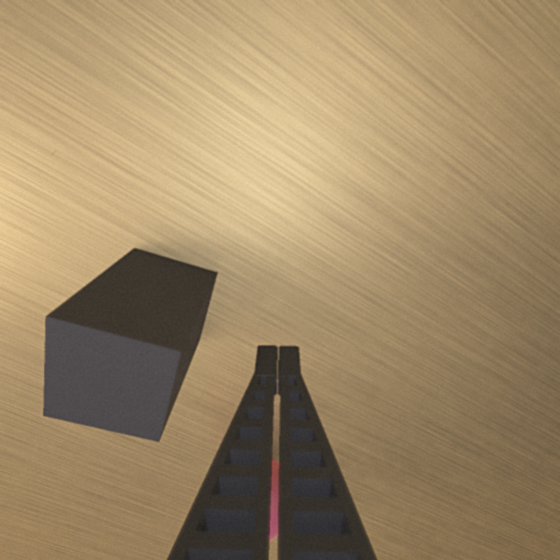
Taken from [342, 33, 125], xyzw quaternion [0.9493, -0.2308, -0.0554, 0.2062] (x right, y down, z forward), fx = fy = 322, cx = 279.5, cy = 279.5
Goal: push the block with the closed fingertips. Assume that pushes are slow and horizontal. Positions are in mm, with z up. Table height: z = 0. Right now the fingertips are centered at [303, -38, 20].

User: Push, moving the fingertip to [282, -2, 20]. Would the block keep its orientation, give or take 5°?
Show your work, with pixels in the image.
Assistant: The push goes from [278, 354] to [184, 306].
In the image, it goes mostly left.
The center of mass is at [145, 332]. Projected to the push's height, it's at [152, 321].
The push's line passes above the center of mass.
Pushing left, above the center of mass, turns it counterclockwise.
Answer: No
